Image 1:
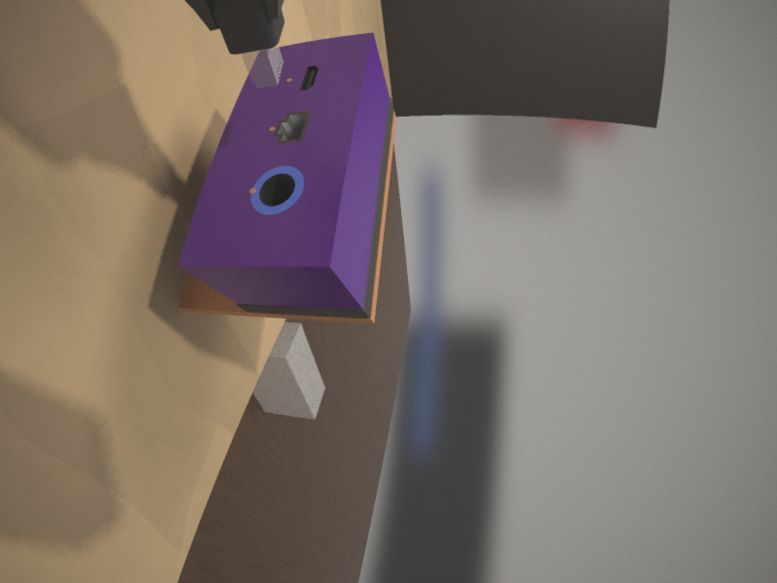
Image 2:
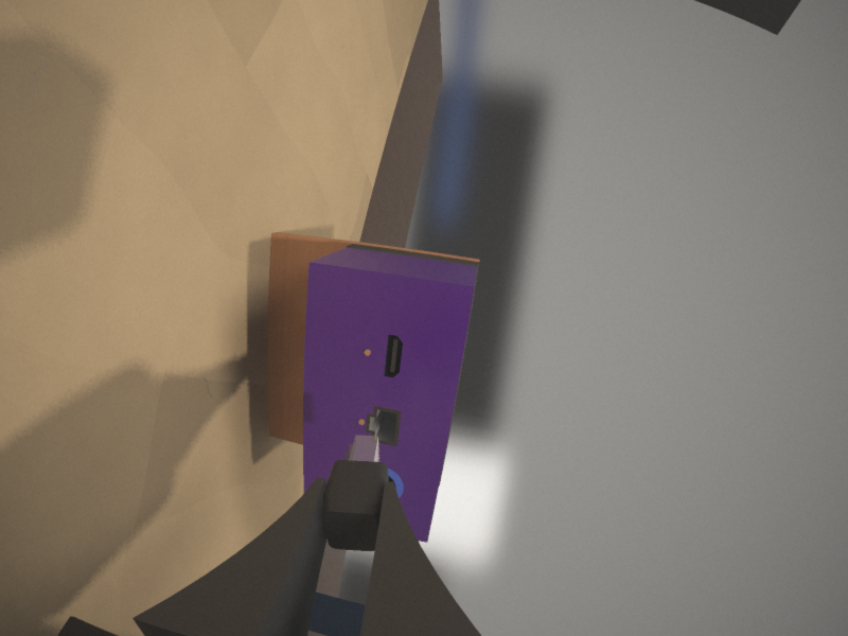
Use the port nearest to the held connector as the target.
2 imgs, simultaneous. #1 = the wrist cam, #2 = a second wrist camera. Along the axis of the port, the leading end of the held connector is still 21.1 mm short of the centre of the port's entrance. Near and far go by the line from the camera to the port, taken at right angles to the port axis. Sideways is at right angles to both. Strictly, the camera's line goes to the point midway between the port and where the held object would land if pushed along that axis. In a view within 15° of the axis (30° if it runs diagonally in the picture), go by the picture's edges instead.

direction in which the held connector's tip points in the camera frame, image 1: [0.04, 0.34, 0.94]
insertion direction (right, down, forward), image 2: [0.15, -0.27, 0.95]
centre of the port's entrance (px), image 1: (294, 126)
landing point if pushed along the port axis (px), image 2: (383, 417)

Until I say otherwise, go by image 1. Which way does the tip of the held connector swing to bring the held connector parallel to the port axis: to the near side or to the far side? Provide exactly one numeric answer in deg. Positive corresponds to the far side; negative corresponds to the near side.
-4
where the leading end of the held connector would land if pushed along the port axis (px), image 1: (294, 119)
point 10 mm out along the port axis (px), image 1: (283, 106)

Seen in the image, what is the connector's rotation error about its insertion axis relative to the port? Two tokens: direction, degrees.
anticlockwise 6
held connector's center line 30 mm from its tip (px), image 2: (353, 520)
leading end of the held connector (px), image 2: (367, 451)
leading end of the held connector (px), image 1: (270, 75)

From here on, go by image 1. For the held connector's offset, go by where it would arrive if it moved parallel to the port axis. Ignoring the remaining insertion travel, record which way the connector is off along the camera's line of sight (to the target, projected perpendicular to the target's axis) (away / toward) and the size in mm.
Away, 3.4 mm

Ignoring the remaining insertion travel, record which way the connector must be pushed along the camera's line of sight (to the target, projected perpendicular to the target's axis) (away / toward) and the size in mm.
Toward, 3.4 mm
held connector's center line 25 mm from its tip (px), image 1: (248, 9)
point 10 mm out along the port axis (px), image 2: (378, 442)

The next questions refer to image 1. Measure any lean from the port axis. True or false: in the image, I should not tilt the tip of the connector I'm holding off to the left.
True

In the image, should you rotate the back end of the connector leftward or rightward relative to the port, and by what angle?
Leftward, 7°
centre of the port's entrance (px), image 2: (385, 426)
